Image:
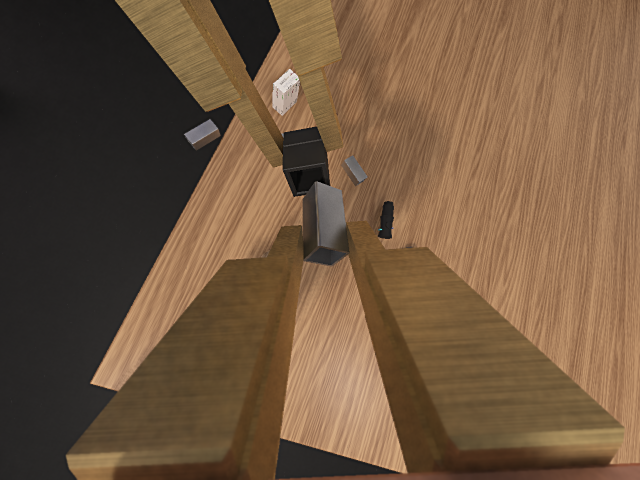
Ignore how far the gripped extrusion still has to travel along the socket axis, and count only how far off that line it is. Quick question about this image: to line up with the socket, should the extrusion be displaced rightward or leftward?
It should be displaced leftward.
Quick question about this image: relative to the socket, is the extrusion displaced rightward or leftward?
It's displaced rightward.
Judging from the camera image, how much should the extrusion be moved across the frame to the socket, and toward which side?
8.6 mm toward the left
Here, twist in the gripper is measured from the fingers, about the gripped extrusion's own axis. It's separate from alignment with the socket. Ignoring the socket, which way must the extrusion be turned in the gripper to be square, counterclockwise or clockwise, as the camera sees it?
It must be turned counterclockwise in the gripper.
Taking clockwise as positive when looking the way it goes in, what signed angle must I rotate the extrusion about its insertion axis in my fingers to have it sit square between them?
-32°
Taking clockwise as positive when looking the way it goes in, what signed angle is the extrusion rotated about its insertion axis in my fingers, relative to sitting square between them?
32°
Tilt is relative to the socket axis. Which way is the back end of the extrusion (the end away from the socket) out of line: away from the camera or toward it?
Toward it
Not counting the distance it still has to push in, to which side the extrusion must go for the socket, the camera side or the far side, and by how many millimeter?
To the camera side, 2.4 mm.
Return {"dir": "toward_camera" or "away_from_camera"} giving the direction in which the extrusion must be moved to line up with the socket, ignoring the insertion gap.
{"dir": "toward_camera"}
